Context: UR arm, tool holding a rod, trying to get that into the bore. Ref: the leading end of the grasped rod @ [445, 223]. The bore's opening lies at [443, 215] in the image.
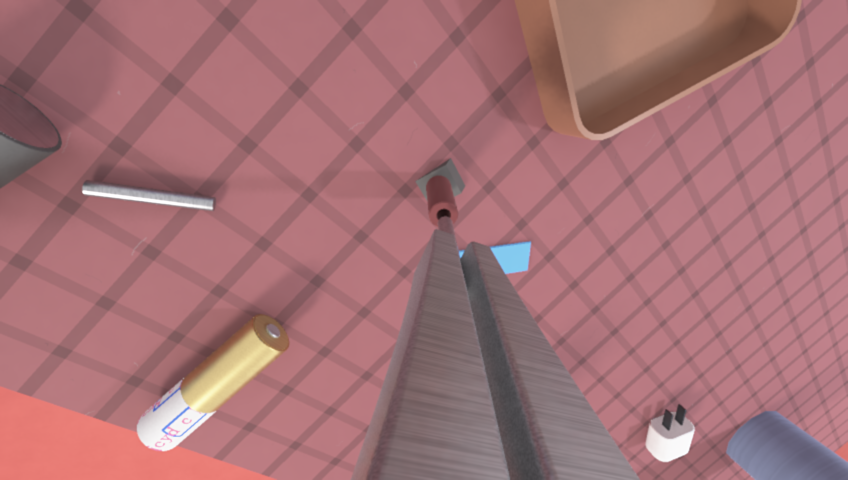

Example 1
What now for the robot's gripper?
It's lined up and straight, so slide it straight in.

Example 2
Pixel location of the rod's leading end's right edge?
[452, 221]

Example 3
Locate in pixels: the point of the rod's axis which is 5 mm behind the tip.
[446, 229]

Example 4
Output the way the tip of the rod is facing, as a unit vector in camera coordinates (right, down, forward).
[-0.04, -0.52, 0.86]

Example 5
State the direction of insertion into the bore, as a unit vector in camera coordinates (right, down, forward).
[-0.04, -0.52, 0.86]

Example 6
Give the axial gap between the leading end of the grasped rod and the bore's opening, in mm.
6.4 mm

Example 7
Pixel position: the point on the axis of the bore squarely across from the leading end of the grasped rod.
[445, 223]

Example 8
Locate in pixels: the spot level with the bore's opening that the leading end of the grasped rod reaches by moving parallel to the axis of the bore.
[443, 215]

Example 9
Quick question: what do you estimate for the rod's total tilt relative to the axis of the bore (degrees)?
0 degrees
